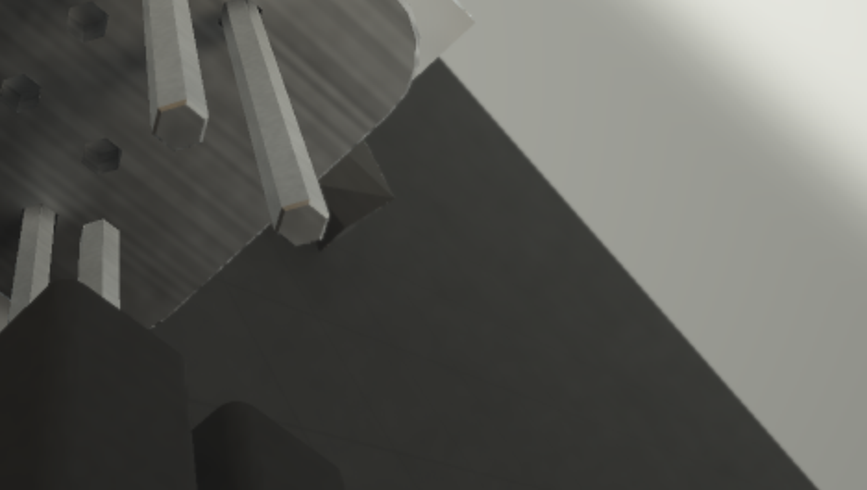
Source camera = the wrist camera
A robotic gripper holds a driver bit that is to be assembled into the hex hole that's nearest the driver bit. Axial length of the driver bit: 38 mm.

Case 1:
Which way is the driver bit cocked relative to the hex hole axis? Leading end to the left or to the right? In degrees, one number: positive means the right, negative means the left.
0.0
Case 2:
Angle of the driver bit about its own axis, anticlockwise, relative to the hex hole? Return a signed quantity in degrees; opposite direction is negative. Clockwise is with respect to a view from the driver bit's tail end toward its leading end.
0.0
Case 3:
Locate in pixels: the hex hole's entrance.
[101, 156]
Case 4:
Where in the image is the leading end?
[99, 235]
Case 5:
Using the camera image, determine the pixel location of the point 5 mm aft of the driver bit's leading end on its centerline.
[98, 270]
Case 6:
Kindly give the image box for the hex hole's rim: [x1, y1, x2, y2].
[81, 138, 121, 174]
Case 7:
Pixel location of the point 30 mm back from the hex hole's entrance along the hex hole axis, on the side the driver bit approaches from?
[97, 371]
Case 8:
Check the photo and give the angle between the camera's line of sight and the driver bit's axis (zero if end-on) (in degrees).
32.6
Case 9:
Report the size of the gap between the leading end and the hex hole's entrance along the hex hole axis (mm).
13.2
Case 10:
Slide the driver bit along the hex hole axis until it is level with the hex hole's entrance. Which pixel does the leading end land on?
[101, 157]
